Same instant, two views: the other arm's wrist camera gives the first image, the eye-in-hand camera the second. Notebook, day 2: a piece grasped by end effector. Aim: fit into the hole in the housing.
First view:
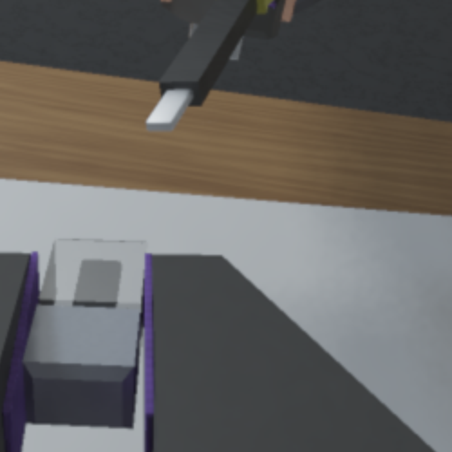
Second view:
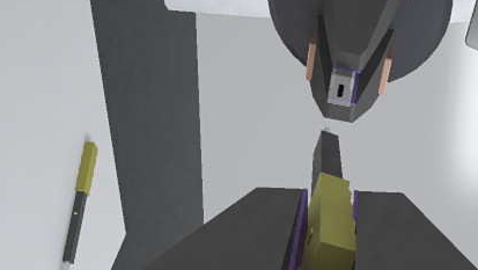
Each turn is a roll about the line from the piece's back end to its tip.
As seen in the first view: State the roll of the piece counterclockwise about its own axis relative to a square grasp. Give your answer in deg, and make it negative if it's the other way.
17

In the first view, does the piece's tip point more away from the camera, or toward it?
toward

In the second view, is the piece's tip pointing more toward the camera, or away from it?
away

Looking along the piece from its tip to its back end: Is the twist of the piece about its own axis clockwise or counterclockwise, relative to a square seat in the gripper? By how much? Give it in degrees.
counterclockwise, 17°

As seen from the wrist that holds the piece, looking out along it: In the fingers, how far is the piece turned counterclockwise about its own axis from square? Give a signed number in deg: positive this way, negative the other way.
-17
